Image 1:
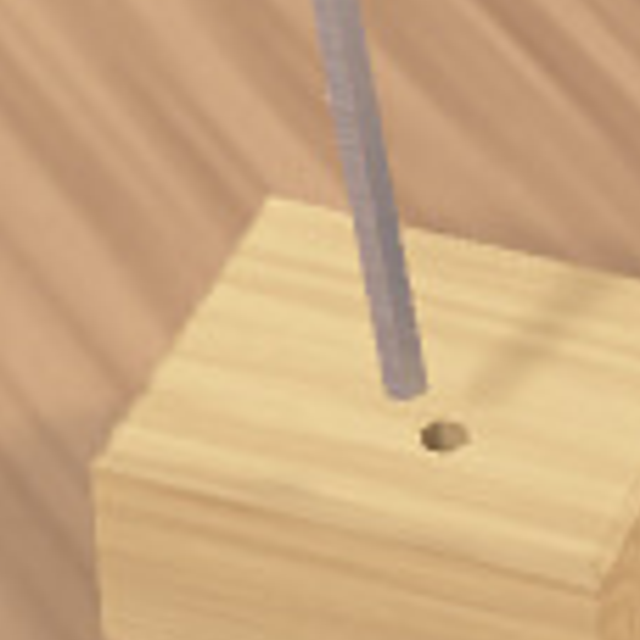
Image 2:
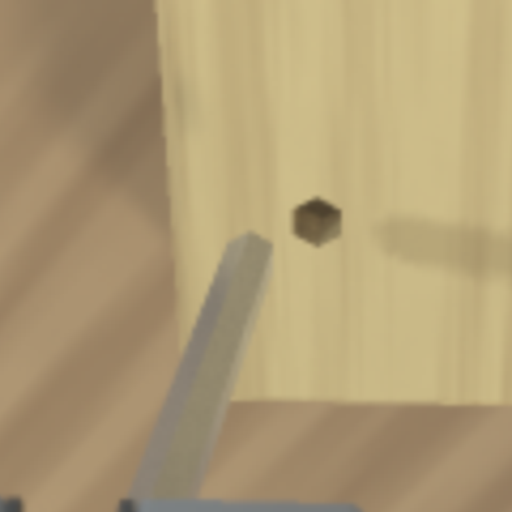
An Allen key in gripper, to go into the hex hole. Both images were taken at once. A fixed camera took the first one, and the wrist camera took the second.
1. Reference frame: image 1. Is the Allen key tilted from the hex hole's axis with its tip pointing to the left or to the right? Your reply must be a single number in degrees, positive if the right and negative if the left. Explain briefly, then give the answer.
Tip at (406, 388)
30 mm back along its center line: (344, 52)
If it were straight, that would be at (399, 54)
The difference has a component of 54.6 px to the left
At about 14.78 px/mm, that's 54.6 / 14.78 = 3.7 mm
Its rear end leans asin(3.7 / 30) = 7° that way, so its tip points to the right
Final answer: 7
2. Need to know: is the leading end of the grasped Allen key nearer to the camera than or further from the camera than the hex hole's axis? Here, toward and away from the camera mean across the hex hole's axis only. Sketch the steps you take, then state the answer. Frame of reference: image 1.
Image 1: tip at (406, 388), hex hole at (444, 436)
Image 2: tip at (251, 254), hex hole at (317, 222)
Let g be the gap along the axis, d the offset away from image 1's camera, and s the offset to the right in image 1
s ≈ -2.7 mm
In image 1 it looks 3.5 mm out along the axis: 0.75 g + 0.66 d = 3.5
In image 2 it looks 2.8 mm out along the axis: 0.47 g - 0.46 d + 0.75 s = 2.8
Solving: g = 7.3 mm, d = -3.0 mm
Final answer: nearer
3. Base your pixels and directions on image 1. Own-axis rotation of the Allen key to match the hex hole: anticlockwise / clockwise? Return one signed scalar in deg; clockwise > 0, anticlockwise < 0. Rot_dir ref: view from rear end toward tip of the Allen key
-1
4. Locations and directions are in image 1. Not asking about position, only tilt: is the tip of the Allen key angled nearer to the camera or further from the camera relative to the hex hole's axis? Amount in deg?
nearer, 1°
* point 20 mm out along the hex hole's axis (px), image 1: (441, 223)
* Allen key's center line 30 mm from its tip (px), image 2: (177, 457)
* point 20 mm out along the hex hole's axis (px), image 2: (292, 372)
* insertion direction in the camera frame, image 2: [0.12, -0.55, 0.83]
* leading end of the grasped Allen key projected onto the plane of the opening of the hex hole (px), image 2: (262, 204)
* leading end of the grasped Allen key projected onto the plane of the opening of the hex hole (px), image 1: (407, 465)
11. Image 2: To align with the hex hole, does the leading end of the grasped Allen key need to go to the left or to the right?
right
